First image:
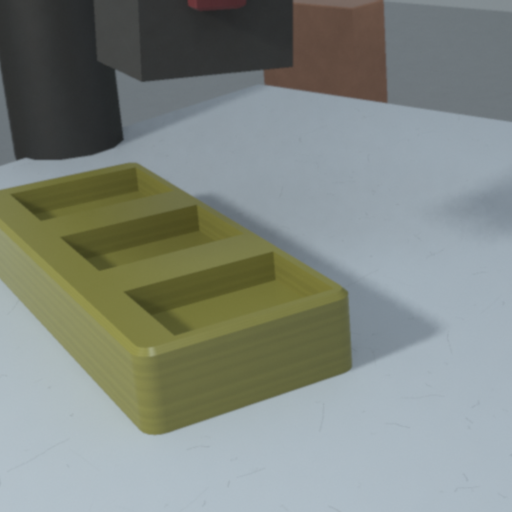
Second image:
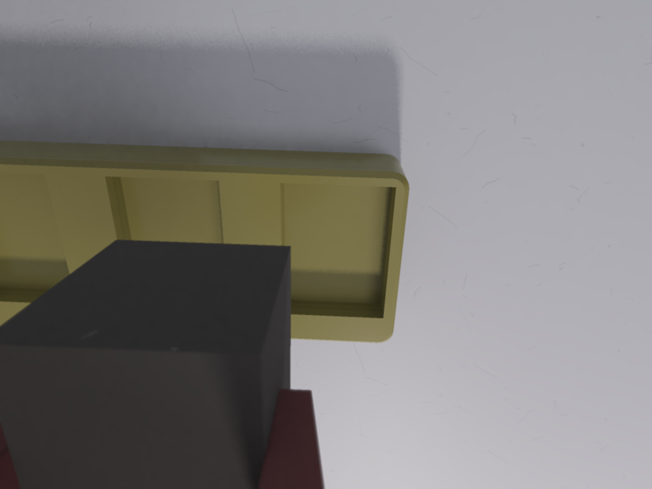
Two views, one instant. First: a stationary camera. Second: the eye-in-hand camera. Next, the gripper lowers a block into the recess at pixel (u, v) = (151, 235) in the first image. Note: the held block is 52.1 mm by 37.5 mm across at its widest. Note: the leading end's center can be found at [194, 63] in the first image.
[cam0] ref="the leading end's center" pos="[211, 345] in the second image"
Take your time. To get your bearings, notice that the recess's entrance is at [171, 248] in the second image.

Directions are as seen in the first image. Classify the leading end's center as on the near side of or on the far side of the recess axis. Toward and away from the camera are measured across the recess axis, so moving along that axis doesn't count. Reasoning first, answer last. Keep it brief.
The first image: leading end at [194, 63], recess at [151, 235]
The second image: leading end at [211, 345], recess at [171, 248]
Let g be the gap along the axis, d the offset away from the first image's camera, and s the offset to the right in the first image
s ≈ 21.3 mm
In the first image it looks 53.6 mm out along the axis: 0.94 g + 0.34 d - 0.01 s = 53.6
In the second image it looks 21.1 mm across the axis (right is positive): -0.95 d - 0.31 s = 21.1
Solving: g = 67.8 mm, d = -29.2 mm
So: Near side
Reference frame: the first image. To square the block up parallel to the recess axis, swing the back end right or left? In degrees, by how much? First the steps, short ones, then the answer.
Leading end at [194, 63]
10 mm back along its center line: [193, 33]
If it were straight, that would be at [191, 33]
The difference has a component of 2.2 px right
At about 3.13 px/mm, that's 2.2 / 3.13 = 0.7 mm
Its back end leans asin(0.7 / 10) = 4° that way, so its leading end points left
So: 4° left
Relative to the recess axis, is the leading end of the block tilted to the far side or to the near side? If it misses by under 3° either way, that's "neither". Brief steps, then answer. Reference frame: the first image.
Leading end at [194, 63]
10 mm back along its center line: [193, 33]
If it were straight, that would be at [191, 33]
The difference has a component of 0.1 px to the far side
At about 0.59 px/mm, that's 0.1 / 0.59 = 0.2 mm
Its back end leans asin(0.2 / 10) = 1° that way, so its leading end points to the near side
So: neither
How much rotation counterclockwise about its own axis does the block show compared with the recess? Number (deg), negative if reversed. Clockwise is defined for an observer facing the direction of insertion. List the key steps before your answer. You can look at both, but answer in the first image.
Across its leading end, its midline runs from [118, 71] to [265, 57]
Matched to the recess, that would run from [118, 71] to [265, 57]
So it's rolled about 0°
So: 0
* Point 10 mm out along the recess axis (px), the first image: [148, 209]
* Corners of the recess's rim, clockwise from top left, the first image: [59, 237], [196, 204], [244, 233], [99, 271]
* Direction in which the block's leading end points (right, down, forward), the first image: [-0.02, 0.94, 0.35]
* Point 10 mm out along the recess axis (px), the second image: [161, 260]
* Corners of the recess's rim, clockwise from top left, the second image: [104, 176], [218, 180], [229, 311], [130, 307]
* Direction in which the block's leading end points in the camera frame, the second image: [0.02, -0.36, 0.93]
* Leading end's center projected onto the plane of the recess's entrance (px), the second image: [260, 231]
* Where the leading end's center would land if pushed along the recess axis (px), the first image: [214, 257]
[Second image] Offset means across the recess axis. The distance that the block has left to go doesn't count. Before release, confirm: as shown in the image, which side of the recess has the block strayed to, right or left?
Right
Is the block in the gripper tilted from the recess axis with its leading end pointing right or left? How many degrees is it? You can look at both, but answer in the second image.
1° left
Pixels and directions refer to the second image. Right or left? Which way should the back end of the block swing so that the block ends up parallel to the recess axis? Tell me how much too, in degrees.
1° left
